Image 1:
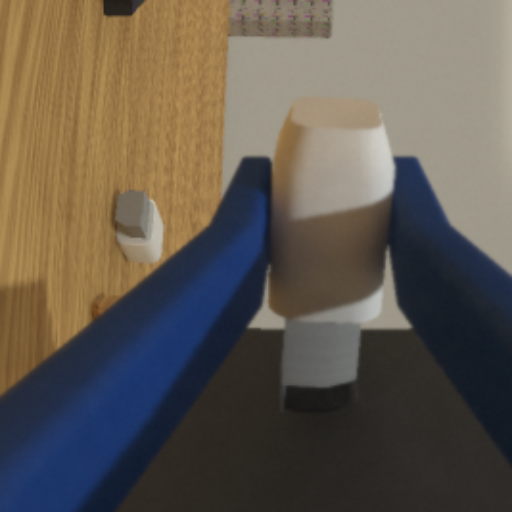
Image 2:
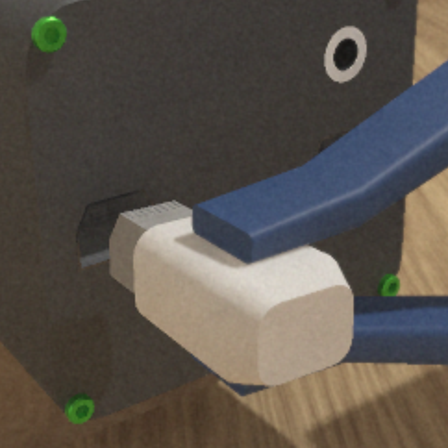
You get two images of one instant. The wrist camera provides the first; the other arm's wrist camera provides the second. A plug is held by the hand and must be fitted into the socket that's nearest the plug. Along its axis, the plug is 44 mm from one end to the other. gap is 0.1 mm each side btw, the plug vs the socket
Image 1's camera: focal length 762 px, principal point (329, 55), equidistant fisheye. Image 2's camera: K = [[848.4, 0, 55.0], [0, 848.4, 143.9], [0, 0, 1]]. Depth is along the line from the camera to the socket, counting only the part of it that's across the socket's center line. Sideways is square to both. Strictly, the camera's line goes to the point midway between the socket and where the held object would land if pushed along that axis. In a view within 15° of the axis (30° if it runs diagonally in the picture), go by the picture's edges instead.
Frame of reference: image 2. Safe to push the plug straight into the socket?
No. Tilt the plug's back end 2.8° away from the viewer, pivoting on its tip. Shift the plug 1.8 mm toward the bottom of the picture and 2.0 mm toward the viewer. Then push it straight in.
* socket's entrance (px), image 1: (318, 379)
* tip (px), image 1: (319, 359)
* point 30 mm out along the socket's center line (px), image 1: (322, 231)
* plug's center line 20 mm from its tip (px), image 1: (326, 256)
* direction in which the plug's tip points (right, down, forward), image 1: [-0.06, 0.98, 0.19]
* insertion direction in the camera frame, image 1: [-0.03, 0.97, 0.23]
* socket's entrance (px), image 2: (117, 227)
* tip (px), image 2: (147, 236)
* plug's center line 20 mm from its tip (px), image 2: (209, 274)
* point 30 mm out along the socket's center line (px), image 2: (212, 290)
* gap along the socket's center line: 6.5 mm
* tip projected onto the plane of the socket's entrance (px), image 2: (129, 224)
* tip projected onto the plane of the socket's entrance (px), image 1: (319, 389)
